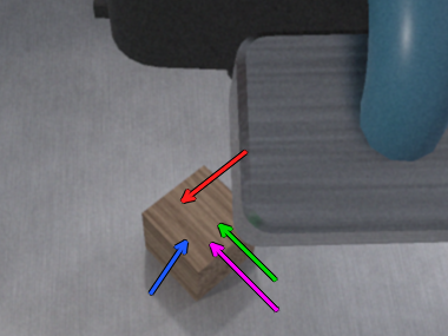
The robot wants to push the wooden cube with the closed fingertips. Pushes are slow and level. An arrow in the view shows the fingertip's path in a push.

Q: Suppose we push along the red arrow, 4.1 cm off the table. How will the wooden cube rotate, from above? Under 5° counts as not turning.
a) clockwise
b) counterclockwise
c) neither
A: b
